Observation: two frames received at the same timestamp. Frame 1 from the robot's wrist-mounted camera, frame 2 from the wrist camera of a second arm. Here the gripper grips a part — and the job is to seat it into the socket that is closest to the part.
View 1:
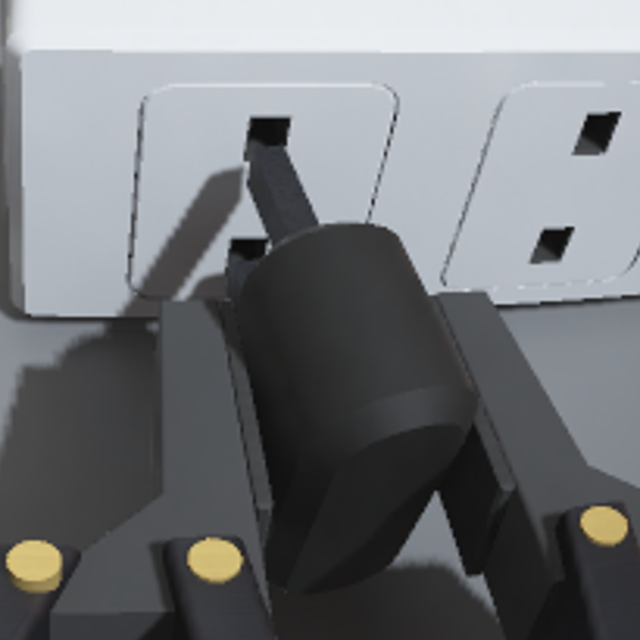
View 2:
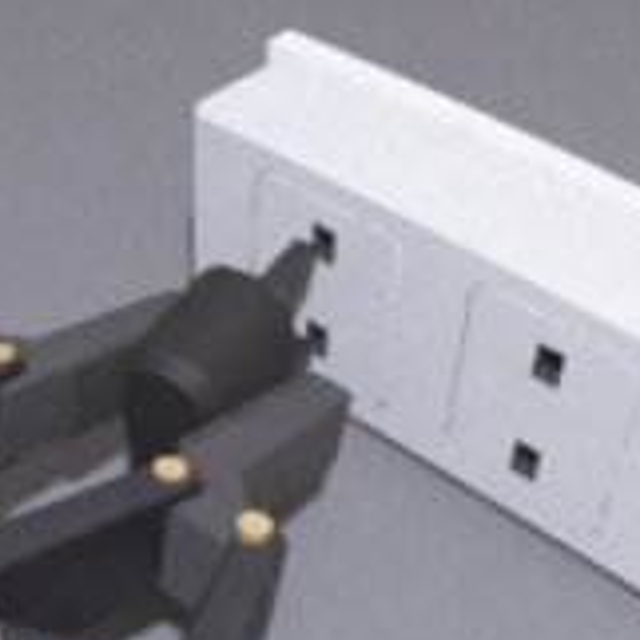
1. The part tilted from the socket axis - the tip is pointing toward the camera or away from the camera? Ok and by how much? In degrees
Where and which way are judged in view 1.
Toward, 4.9 degrees

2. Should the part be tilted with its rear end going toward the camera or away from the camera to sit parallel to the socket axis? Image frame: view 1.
Toward

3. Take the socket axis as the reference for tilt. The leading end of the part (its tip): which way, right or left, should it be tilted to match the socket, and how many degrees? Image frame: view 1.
Right, 9.7°

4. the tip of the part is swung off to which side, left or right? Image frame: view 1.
left

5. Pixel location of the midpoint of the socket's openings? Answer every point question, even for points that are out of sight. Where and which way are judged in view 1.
(256, 201)

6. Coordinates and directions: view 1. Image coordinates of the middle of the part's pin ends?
(252, 220)

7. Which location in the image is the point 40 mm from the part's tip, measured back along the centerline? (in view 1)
(354, 482)

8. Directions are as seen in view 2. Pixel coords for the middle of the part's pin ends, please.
(304, 301)

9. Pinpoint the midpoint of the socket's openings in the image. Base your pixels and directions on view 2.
(319, 293)

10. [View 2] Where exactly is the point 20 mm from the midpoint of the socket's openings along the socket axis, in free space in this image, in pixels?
(245, 347)

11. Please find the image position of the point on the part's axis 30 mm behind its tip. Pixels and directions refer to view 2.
(215, 405)

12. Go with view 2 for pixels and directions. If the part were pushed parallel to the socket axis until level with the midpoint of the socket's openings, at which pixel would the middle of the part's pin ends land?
(316, 293)

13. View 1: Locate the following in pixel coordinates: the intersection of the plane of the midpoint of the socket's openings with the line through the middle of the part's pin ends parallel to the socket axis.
(249, 203)
